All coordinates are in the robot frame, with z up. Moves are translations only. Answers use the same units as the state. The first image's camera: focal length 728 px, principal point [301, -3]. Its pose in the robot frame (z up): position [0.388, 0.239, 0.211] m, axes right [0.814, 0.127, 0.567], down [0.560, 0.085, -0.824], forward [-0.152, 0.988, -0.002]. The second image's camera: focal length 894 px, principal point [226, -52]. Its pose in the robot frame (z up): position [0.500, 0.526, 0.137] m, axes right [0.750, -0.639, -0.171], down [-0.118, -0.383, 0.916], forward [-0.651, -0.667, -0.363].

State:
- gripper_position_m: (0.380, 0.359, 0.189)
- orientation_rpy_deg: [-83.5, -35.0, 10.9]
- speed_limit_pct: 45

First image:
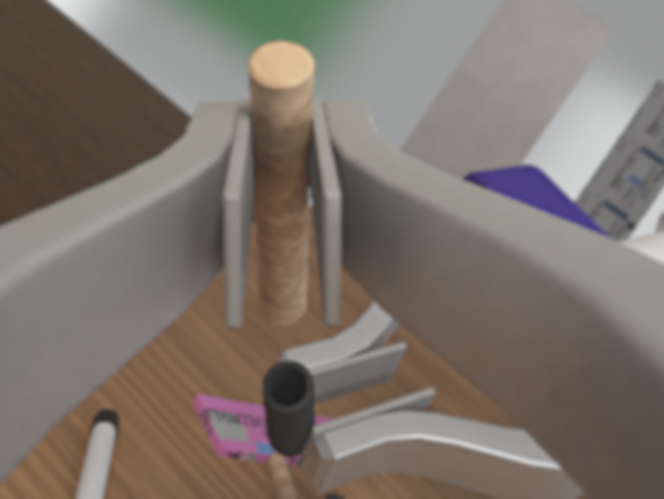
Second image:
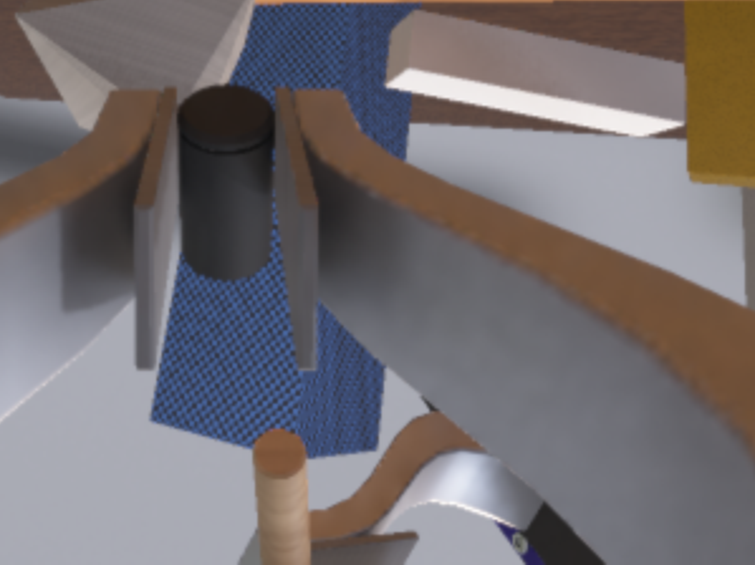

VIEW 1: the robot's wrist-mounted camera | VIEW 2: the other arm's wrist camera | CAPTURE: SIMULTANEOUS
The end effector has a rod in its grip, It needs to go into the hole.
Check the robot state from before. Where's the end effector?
(0.380, 0.359, 0.189)
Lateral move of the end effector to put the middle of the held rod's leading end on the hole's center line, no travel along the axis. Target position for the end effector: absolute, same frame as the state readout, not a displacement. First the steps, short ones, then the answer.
Now at (0.380, 0.359, 0.189)
Move by (-0.005, 0.007, 0.004)
x: 0.380 - 0.005 = 0.375
y: 0.359 + 0.007 = 0.366
z: 0.189 + 0.004 = 0.193
So: (0.375, 0.366, 0.193)
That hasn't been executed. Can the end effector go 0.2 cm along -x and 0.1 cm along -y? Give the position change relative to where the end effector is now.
(-0.002, -0.001, 0.000)
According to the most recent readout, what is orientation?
[-83.5, -35.0, 10.9]
